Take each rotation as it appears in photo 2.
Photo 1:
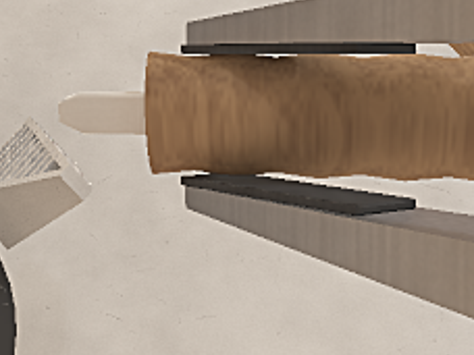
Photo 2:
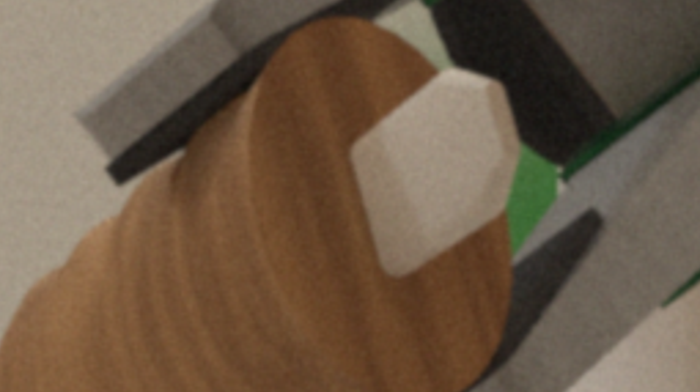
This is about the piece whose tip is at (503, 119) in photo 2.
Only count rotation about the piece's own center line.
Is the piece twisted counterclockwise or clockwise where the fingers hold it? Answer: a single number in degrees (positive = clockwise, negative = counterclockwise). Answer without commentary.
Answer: 25
